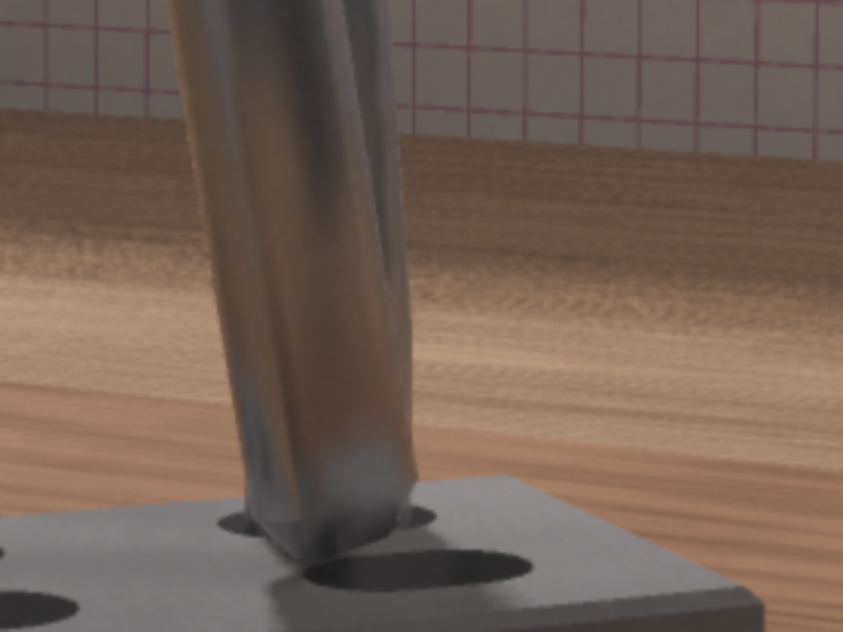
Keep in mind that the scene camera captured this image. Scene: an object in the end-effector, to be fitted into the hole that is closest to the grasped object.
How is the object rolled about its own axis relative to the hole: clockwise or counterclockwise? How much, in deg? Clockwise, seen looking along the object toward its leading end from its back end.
counterclockwise, 13°
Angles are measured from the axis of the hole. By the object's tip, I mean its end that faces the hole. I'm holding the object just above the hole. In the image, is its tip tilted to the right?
Yes
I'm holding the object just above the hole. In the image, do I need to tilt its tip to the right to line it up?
No
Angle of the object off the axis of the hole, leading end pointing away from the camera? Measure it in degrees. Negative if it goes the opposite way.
+3
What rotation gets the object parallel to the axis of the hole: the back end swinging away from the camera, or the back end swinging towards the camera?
away
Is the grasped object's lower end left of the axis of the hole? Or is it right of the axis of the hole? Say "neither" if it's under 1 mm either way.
left
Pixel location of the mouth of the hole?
(418, 569)
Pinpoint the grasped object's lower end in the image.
(343, 543)
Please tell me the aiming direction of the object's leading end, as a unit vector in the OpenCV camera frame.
[0.14, 0.98, 0.13]
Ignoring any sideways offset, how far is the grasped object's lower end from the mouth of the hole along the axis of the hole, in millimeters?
1.9 mm
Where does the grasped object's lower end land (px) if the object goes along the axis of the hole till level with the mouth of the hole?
(343, 566)
